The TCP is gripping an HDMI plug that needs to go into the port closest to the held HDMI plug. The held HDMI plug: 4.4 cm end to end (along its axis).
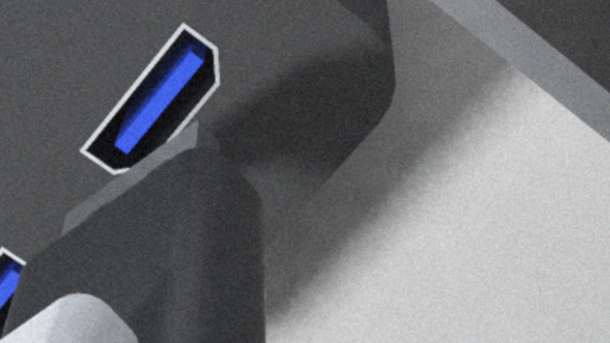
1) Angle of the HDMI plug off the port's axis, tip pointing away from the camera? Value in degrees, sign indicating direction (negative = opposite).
-1
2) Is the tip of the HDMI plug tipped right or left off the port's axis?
Left
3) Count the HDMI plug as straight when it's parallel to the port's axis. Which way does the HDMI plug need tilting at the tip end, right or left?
Right
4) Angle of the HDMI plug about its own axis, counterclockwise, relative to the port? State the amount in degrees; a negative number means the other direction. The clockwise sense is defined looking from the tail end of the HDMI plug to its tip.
-14
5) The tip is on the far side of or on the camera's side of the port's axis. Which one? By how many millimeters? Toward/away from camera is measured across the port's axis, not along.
4 mm to the far side
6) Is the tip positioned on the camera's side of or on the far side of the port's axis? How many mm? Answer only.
4 mm to the far side
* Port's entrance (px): [157, 107]
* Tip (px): [149, 184]
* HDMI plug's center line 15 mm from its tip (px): [135, 285]
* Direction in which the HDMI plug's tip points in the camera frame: [-0.06, -0.46, 0.89]
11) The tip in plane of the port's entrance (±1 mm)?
No
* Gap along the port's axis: 7 mm
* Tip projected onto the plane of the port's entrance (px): [159, 148]
